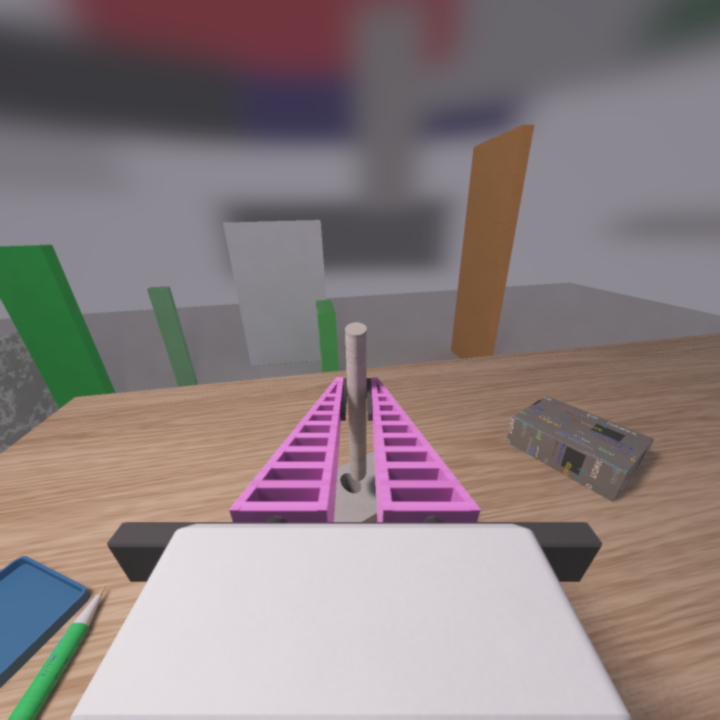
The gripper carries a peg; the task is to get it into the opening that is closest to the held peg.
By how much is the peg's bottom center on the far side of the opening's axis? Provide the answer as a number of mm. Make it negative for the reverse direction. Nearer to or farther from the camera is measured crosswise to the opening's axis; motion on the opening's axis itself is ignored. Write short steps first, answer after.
Bottom at (358, 470), opening at (350, 482)
Gap along the axis ≈ 16.3 mm
Pushed straight in, it lands at (359, 491)
Its miss has a component of 9.3 px toward the camera
Scale that way ≈ 1.39 px/mm
Offset = 9.3 / 1.39 = 6.7 mm
Final answer: -6.7
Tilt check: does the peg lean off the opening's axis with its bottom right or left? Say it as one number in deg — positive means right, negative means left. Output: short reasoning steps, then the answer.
Bottom at (358, 470)
50 mm back along its center line: (357, 392)
If it were straight, that would be at (355, 390)
The difference has a component of 1.2 px right
At about 2.12 px/mm, that's 1.2 / 2.12 = 0.6 mm
Its tail end leans asin(0.6 / 50) = 1° that way, so its bottom points left
Final answer: -1
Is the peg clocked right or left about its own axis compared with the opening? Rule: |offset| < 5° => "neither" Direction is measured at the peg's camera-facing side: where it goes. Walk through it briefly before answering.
Across its bottom, its midline runs from (350, 470) to (366, 469)
Matched to the opening, that would run from (351, 473) to (365, 466)
So it's rolled about 32° left
Final answer: Left
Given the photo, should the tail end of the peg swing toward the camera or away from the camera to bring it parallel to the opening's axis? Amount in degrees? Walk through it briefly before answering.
If it were straight, the peg would be seen about 45° from end-on
It's seen about 43° from end-on
Its tail end leans 45 - 43 = 2° toward the camera, so its bottom points away from the camera
Final answer: Away, 2°
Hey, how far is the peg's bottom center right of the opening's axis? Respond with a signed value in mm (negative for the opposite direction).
4.7
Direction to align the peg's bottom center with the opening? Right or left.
Left
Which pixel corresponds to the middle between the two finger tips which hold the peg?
(357, 381)
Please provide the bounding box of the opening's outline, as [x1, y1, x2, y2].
[340, 473, 361, 493]
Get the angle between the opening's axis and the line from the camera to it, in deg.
43°
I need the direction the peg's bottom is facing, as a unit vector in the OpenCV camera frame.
[0.01, 0.89, 0.45]
